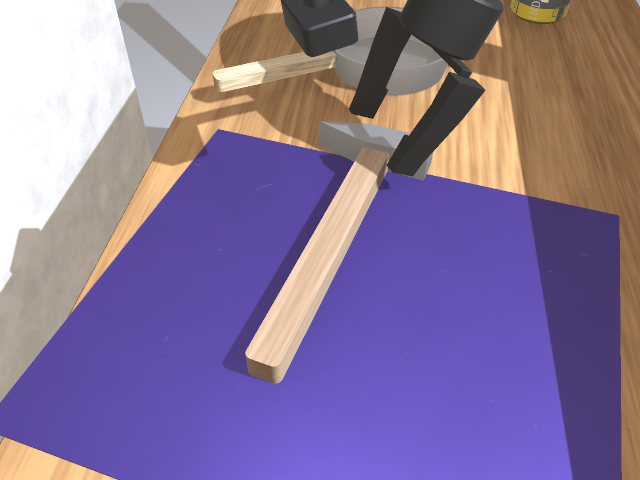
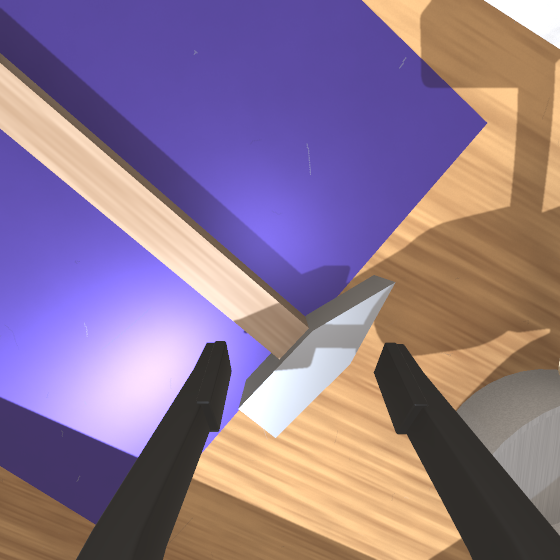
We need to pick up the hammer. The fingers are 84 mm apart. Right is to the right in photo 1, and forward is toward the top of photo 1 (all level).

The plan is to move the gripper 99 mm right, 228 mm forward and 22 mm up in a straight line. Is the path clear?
No.
